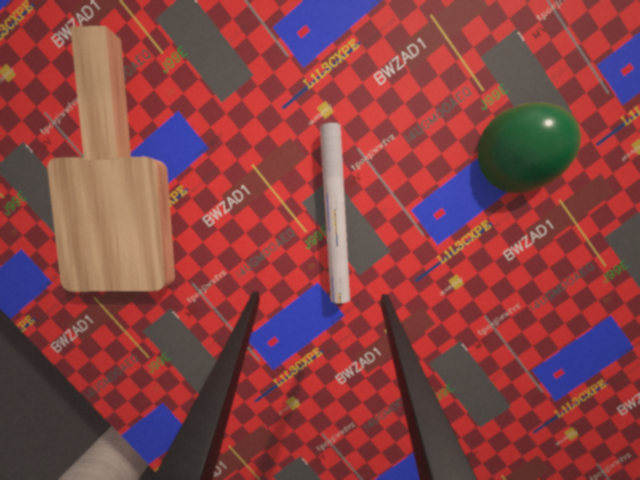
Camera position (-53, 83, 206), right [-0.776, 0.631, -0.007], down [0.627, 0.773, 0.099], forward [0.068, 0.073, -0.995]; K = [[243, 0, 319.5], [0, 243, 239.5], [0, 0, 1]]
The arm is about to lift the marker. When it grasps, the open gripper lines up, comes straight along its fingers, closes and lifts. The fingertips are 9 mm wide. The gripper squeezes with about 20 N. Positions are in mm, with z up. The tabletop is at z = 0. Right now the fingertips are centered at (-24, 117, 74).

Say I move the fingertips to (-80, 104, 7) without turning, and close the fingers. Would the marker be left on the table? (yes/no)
no

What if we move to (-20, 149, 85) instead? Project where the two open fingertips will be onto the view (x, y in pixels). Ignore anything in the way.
(287, 353) and (417, 356)
